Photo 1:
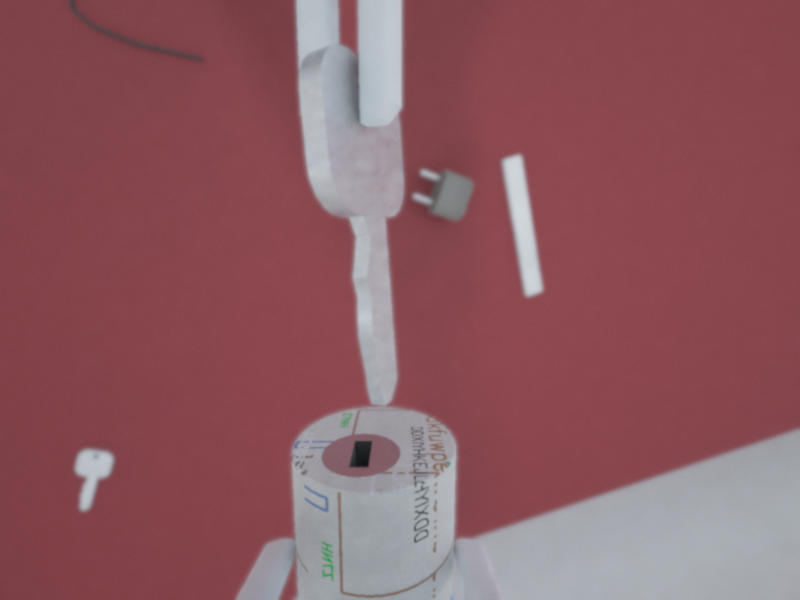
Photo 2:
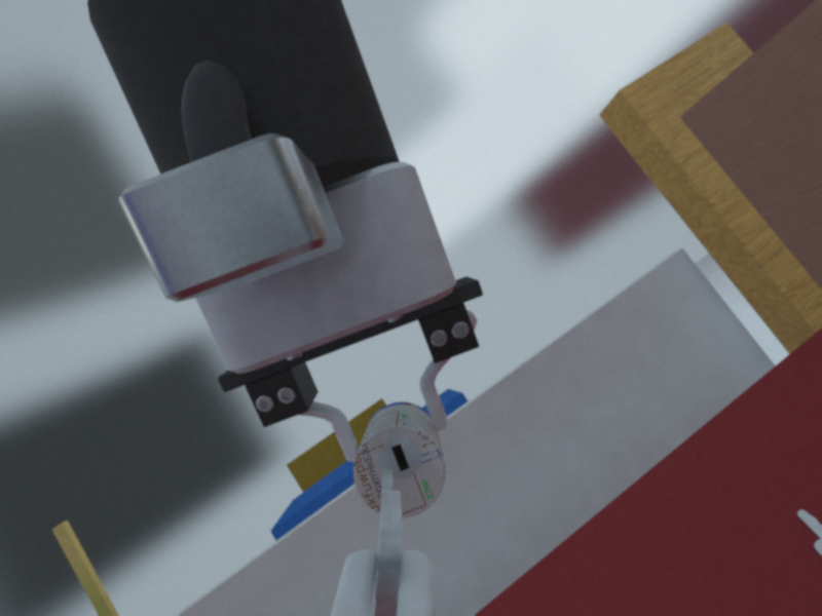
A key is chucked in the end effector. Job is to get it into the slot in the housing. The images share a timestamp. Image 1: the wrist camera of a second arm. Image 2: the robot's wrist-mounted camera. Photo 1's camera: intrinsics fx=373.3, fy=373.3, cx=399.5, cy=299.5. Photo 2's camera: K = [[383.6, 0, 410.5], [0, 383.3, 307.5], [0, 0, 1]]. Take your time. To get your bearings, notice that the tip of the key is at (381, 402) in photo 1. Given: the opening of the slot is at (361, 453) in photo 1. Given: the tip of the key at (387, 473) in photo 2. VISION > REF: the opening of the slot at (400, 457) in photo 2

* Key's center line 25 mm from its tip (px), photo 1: (369, 257)
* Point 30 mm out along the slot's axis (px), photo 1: (358, 286)
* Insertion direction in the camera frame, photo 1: [0.00, 0.99, 0.15]
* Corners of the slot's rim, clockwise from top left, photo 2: (391, 447), (400, 443), (409, 468), (400, 471)
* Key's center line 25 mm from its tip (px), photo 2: (387, 515)
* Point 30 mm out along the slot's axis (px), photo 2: (396, 504)
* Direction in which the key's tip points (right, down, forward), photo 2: [-0.06, 0.02, 1.00]
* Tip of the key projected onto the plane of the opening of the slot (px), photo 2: (389, 460)
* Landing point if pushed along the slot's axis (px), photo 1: (381, 455)
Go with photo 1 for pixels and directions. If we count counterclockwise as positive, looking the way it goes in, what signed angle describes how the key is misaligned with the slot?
-25.8°
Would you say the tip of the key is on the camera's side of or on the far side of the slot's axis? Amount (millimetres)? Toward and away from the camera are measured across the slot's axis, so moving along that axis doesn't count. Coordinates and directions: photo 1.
Camera's side, 1 mm
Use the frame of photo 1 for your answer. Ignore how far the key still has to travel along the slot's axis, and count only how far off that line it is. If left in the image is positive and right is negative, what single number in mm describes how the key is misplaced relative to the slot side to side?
-4 mm
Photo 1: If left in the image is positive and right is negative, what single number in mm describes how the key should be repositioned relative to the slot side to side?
+4 mm
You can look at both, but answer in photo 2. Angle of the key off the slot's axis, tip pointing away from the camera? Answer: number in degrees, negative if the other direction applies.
1.9
